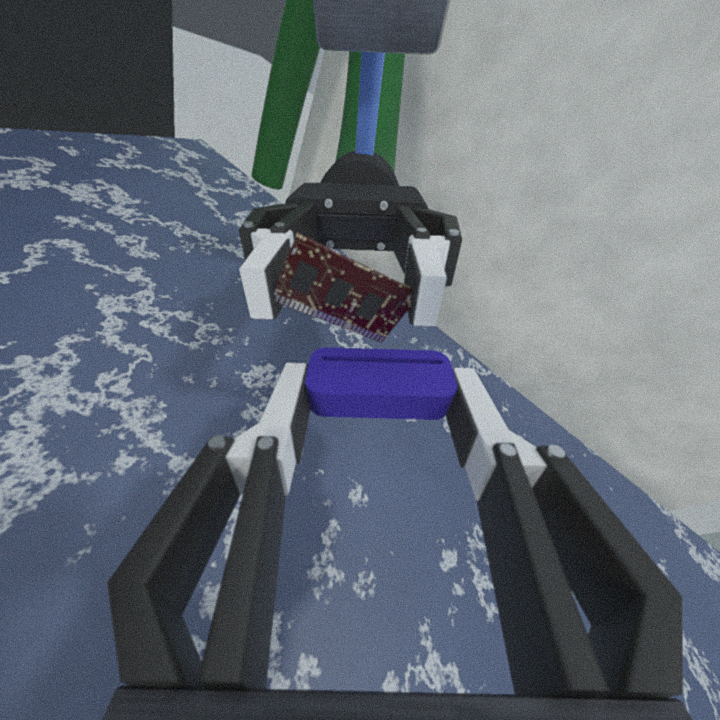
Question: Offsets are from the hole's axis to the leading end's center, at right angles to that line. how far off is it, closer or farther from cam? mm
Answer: farther, 10.5 mm
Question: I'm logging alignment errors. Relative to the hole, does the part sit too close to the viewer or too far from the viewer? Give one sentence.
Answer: It sits too far from the viewer.
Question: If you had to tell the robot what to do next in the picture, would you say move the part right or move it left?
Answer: I'd say move it right.
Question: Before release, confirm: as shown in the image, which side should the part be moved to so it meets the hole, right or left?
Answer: Right
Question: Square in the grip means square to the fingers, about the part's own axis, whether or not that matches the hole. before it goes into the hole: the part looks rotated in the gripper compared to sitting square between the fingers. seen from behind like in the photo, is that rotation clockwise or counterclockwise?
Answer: counterclockwise
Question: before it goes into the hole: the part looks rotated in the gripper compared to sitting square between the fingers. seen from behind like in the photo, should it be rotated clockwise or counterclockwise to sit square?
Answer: clockwise
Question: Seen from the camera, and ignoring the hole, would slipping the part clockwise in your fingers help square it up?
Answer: Yes
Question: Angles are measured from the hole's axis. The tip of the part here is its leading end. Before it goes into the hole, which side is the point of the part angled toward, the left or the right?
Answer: It's angled toward the left.
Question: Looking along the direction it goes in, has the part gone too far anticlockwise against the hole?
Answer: Yes
